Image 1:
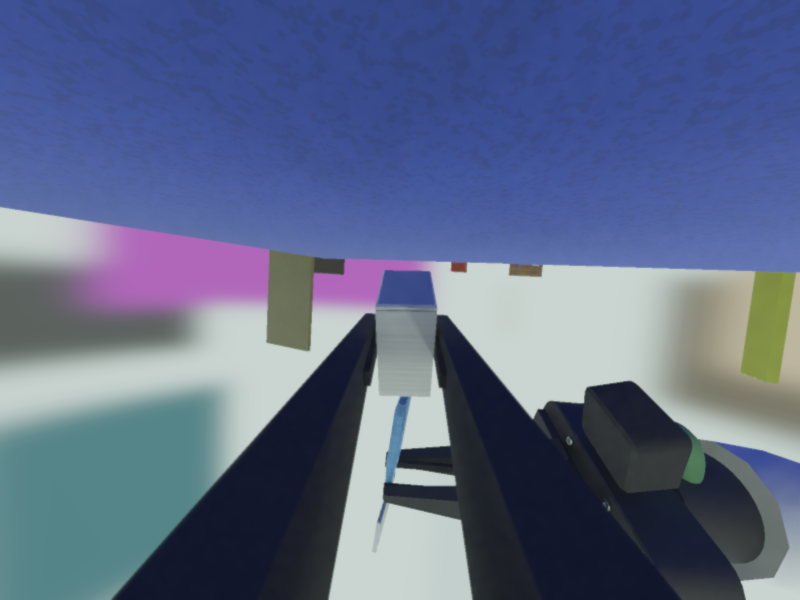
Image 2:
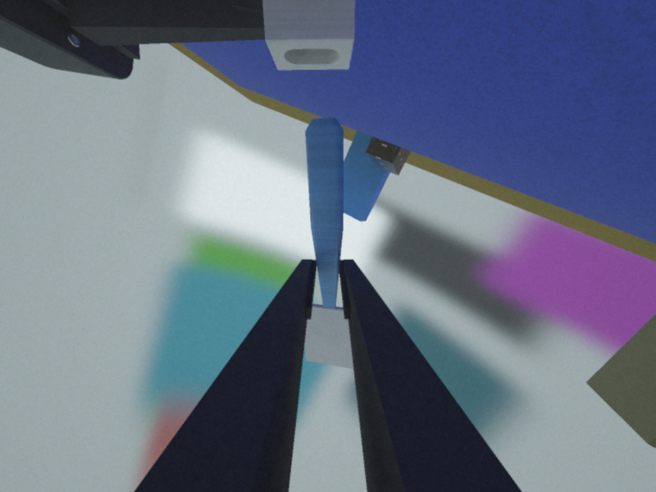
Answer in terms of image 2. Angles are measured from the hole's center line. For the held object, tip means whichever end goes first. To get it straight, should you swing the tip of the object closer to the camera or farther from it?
farther

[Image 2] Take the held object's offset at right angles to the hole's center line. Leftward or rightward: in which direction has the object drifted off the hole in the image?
Rightward
